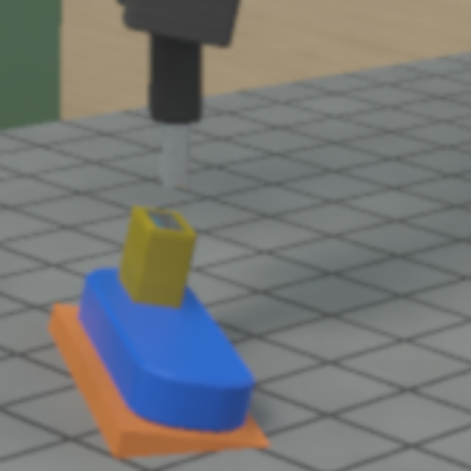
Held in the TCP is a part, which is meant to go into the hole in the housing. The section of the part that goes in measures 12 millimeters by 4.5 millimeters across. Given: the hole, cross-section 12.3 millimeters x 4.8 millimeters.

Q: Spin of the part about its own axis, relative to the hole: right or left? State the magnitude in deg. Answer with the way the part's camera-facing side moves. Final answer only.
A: 7.4 deg left
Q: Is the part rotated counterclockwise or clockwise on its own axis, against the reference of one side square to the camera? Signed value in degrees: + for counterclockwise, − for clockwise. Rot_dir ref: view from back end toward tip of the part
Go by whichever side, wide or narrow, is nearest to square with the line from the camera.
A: 4.6
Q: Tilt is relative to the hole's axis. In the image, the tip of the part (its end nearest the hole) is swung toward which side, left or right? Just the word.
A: right
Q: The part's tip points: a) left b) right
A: b
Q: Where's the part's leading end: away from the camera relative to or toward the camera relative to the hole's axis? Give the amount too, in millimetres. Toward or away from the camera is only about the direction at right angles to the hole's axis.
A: Hard to tell from this view: somewhere between 9.0 mm toward and 1.0 mm away. A closer look or another angle would help.
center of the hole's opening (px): (164, 220)
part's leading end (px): (174, 181)
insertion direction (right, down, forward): [-0.24, 0.96, 0.17]
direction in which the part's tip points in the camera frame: [-0.05, 0.98, 0.19]
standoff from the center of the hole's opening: 8.0 mm
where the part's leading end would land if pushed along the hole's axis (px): (165, 222)
